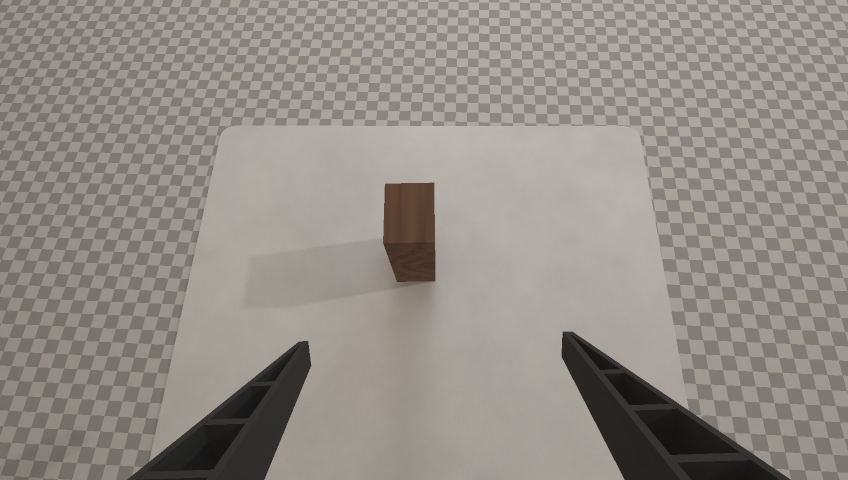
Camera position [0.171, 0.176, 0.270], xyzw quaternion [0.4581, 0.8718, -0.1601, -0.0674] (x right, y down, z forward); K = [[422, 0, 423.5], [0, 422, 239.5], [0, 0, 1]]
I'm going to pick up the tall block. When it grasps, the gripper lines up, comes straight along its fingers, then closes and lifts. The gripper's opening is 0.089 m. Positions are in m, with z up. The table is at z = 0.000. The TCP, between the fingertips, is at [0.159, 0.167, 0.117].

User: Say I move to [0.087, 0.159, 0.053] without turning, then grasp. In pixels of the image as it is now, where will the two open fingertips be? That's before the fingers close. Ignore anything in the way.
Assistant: [416, 242] and [580, 236]

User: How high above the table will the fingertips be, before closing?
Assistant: 0.053 m

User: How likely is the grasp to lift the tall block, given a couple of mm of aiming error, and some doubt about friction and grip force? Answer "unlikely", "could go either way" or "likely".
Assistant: unlikely

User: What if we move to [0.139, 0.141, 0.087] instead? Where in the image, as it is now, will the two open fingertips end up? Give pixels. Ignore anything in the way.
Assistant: [313, 286] and [514, 278]

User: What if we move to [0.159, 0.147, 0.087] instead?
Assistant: [295, 332] and [501, 325]

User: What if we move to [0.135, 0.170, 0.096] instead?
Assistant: [366, 312] and [582, 304]

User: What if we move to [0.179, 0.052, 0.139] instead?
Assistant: [7, 202] and [257, 191]

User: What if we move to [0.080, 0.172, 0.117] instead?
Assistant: [445, 193] and [669, 183]

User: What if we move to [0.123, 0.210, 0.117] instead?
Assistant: [466, 338] and [719, 328]

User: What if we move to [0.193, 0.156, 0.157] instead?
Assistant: [145, 429] and [502, 417]

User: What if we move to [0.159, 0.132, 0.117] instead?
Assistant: [238, 298] and [477, 288]
